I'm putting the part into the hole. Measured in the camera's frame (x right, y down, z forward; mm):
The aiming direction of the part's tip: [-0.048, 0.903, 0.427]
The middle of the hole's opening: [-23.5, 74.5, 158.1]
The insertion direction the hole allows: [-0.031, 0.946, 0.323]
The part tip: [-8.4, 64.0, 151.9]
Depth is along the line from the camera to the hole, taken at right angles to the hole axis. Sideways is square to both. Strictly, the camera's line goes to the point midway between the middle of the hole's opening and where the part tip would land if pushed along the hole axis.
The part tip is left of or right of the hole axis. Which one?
right
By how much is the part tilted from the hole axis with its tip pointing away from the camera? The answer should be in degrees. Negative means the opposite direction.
7
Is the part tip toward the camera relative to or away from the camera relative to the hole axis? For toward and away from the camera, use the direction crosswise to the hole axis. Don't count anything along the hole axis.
toward
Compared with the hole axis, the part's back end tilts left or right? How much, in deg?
0 degrees
